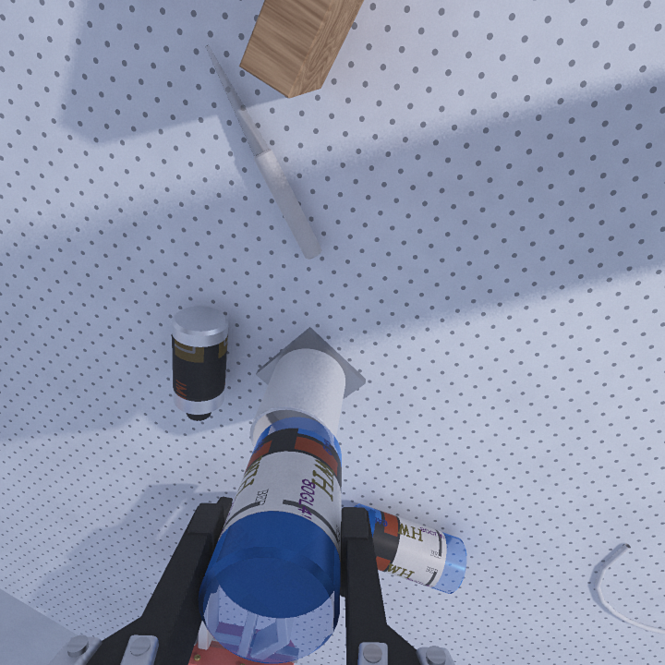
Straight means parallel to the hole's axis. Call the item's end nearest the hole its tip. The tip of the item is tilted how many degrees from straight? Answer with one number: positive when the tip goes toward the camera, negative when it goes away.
-17°

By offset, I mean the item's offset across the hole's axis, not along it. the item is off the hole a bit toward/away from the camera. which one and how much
toward, 23.6 mm

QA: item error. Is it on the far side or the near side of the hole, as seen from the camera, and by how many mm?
Near side, 23.6 mm

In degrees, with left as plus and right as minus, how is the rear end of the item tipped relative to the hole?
-2°

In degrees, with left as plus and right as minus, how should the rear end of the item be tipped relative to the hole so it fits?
+2°

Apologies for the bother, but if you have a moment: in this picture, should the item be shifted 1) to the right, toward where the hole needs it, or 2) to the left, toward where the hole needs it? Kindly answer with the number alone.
2

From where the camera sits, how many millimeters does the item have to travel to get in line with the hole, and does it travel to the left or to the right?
5.3 mm, to the left

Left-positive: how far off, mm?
-5.3 mm
